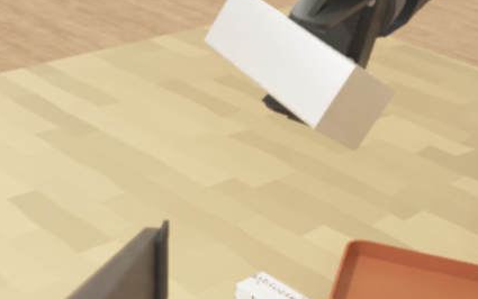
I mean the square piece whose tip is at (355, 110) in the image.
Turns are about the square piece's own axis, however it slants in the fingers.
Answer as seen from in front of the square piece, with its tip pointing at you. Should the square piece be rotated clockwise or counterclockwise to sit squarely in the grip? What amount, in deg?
22° counterclockwise

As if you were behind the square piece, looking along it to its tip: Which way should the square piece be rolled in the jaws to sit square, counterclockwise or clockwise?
clockwise

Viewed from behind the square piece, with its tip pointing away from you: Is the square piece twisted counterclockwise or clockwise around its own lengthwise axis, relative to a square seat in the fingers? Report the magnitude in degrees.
22° counterclockwise

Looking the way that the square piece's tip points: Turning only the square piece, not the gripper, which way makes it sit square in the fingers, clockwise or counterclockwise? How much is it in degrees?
22° clockwise
